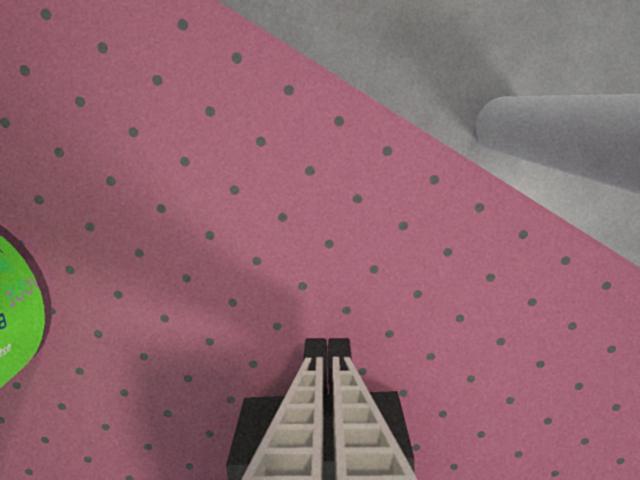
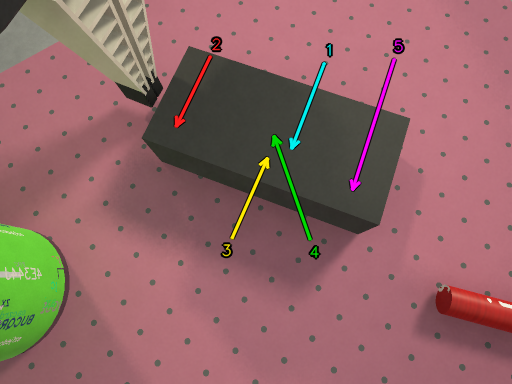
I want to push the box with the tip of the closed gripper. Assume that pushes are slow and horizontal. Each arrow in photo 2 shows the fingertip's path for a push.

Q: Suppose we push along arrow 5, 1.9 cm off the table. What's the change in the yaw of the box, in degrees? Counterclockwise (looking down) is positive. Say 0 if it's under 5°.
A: -32

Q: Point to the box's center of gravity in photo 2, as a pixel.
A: [274, 141]
